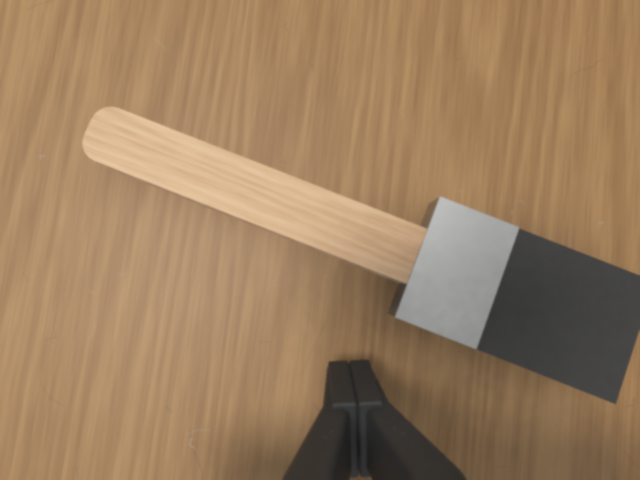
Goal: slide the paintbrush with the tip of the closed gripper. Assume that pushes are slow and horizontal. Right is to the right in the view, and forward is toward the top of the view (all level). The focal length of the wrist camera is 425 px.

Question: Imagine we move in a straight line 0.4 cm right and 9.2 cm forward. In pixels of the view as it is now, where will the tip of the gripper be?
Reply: (361, 103)

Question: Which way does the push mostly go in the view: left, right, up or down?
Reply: up

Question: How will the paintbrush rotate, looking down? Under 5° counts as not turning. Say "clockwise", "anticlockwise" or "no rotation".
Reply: clockwise

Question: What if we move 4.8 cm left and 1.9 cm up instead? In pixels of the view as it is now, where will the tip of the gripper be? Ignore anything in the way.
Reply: (171, 411)
